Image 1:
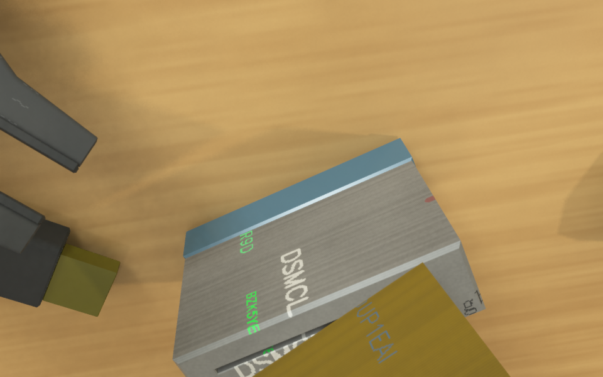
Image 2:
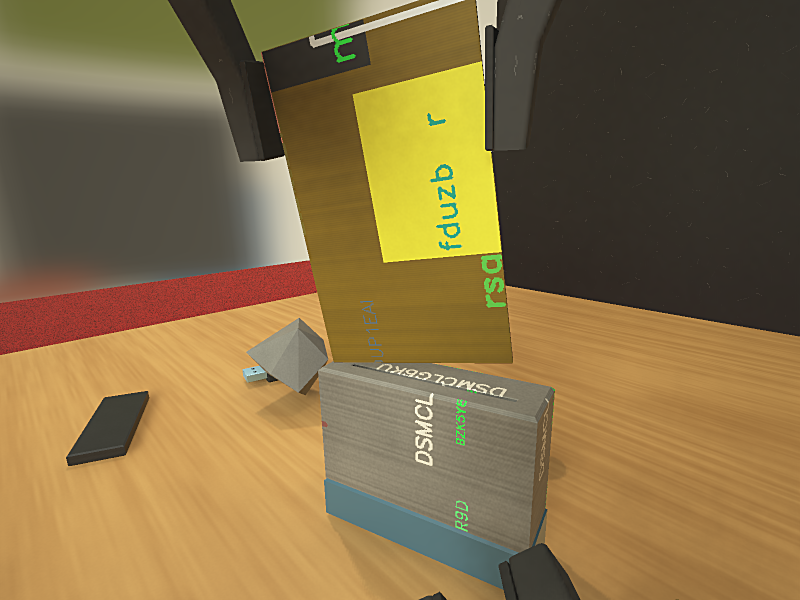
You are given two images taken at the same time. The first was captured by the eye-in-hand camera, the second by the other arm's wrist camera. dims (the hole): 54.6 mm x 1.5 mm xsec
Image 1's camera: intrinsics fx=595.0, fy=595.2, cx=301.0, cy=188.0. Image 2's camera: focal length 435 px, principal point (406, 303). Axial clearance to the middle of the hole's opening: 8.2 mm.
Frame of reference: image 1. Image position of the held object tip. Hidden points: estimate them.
(316, 334)
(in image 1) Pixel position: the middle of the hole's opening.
(323, 328)
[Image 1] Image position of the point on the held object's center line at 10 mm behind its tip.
(326, 363)
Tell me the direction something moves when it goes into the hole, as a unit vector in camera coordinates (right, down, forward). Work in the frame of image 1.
[-0.10, -0.47, 0.88]
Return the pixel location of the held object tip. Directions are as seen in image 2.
(416, 362)
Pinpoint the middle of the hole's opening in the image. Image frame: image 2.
(426, 380)
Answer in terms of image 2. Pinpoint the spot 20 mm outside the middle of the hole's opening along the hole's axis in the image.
(426, 317)
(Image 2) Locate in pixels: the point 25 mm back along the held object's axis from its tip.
(401, 278)
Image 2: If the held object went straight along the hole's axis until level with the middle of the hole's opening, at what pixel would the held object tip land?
(416, 388)
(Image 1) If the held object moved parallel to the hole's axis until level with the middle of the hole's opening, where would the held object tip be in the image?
(312, 309)
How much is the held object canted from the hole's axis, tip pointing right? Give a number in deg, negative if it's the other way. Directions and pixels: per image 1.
-5
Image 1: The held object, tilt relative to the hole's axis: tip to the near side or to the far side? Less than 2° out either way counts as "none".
Far side
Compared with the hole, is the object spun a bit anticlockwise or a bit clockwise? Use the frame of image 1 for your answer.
anticlockwise
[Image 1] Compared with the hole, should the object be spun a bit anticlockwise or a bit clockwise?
clockwise
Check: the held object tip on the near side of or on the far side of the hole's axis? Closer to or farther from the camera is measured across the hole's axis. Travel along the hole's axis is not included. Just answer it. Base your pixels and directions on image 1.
Near side
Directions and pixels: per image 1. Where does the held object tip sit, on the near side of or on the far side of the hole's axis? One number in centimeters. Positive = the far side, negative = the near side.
-0.6
